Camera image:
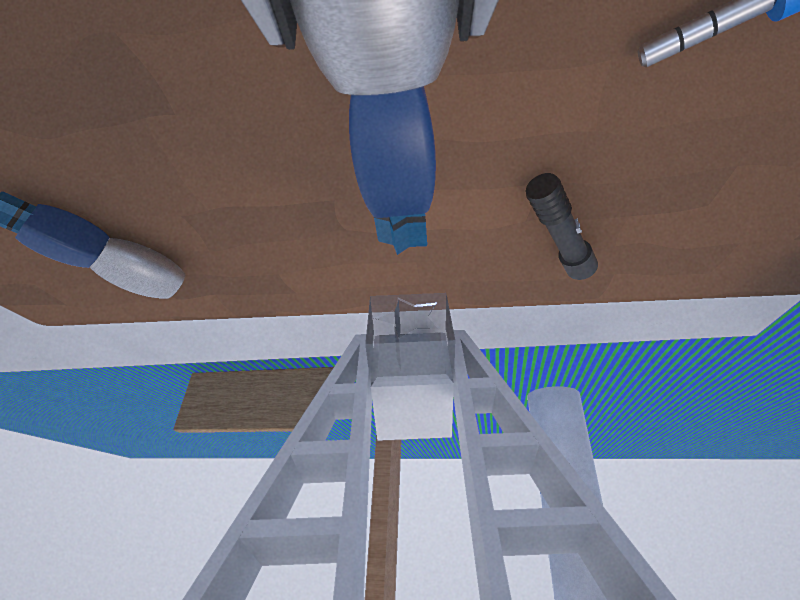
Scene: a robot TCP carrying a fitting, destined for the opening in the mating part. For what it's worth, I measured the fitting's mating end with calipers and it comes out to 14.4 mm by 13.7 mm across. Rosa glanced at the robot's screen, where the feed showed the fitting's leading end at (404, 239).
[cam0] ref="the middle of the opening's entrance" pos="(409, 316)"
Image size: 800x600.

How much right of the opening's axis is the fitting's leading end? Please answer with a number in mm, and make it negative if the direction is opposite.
-0.2

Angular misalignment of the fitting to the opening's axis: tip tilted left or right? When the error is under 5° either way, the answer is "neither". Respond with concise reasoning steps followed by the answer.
Tip at (404, 239)
50 mm back along its center line: (379, 30)
If it were straight, that would be at (395, 25)
The difference has a component of 14.7 px left
At about 4.91 px/mm, that's 14.7 / 4.91 = 3.0 mm
Its tail end leans asin(3.0 / 50) = 3° that way, so its tip points right
Answer: neither

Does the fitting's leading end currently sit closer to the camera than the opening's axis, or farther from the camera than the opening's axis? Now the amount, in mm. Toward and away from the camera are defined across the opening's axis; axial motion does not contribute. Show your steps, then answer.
Tip at (404, 239), opening at (409, 316)
Gap along the axis ≈ 15.1 mm
Pushed straight in, it lands at (406, 284)
Its miss has a component of 31.6 px farther from the camera
Scale that way ≈ 1.97 px/mm
Offset = 31.6 / 1.97 = 16.0 mm
Answer: 16.0 mm farther

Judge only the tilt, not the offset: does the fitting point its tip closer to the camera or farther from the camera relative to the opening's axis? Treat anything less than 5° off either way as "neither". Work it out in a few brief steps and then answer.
If it were straight, the fitting would be seen about 64° from end-on
It's seen about 54° from end-on
Its tail end leans 64 - 54 = 10° closer to the camera, so its tip points farther from the camera
Answer: farther
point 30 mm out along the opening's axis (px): (404, 210)
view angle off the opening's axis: 53°
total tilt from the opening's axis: 11°
